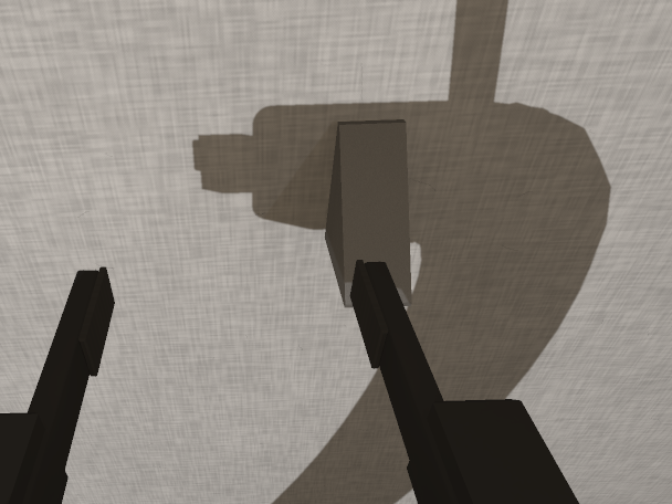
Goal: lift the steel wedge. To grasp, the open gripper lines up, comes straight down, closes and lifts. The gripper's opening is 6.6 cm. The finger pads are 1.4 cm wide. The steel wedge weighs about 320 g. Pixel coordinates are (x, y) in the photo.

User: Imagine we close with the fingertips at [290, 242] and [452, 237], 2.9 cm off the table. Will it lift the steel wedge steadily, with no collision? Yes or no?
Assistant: Yes
